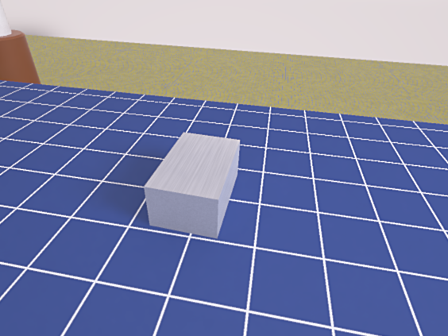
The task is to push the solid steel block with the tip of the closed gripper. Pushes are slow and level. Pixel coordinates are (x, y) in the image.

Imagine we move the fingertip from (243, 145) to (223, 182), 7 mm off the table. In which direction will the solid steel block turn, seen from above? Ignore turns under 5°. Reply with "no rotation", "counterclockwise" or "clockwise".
clockwise
